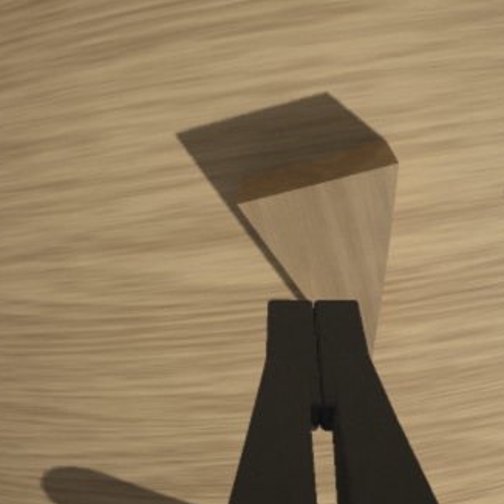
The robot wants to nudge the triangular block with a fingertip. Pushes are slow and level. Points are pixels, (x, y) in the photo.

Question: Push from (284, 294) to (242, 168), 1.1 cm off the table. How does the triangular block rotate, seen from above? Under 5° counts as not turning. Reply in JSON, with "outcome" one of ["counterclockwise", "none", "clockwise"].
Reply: {"outcome": "clockwise"}
